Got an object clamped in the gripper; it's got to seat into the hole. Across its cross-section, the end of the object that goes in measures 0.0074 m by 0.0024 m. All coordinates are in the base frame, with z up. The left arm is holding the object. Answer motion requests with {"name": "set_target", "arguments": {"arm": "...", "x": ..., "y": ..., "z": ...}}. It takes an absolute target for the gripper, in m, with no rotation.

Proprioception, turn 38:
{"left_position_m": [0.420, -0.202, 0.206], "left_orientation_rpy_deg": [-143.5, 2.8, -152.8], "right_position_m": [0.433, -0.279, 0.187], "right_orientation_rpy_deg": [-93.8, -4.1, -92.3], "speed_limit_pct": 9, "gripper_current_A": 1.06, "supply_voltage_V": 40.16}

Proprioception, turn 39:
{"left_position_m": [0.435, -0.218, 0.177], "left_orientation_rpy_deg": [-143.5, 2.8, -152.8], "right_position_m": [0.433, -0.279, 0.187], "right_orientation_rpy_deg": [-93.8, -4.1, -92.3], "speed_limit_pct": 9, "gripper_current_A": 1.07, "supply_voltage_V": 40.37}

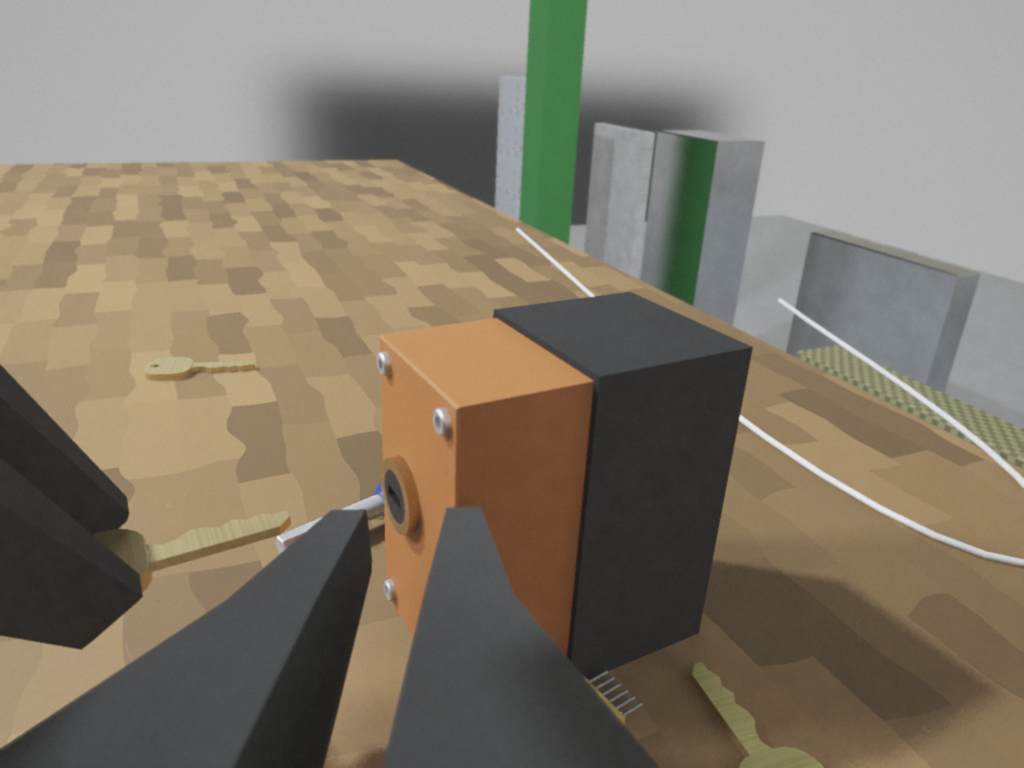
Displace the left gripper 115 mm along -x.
{"name": "set_target", "arguments": {"arm": "left", "x": 0.320, "y": -0.218, "z": 0.177}}
